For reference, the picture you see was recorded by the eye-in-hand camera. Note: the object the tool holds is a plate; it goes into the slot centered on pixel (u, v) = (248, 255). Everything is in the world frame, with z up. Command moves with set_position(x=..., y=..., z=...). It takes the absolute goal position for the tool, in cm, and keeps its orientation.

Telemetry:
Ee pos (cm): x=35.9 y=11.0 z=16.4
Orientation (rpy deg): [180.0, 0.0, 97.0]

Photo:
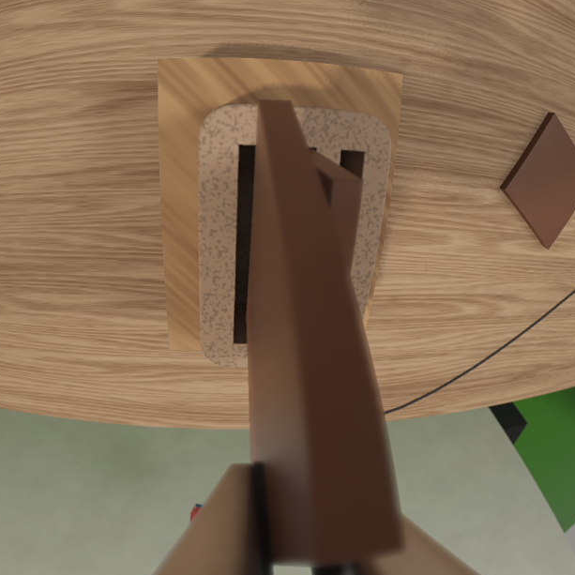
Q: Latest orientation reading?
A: [180.0, 0.0, 97.0]

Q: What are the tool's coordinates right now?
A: x=35.9 y=11.0 z=16.4

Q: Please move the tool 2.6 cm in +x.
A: set_position(x=38.5, y=11.0, z=16.4)
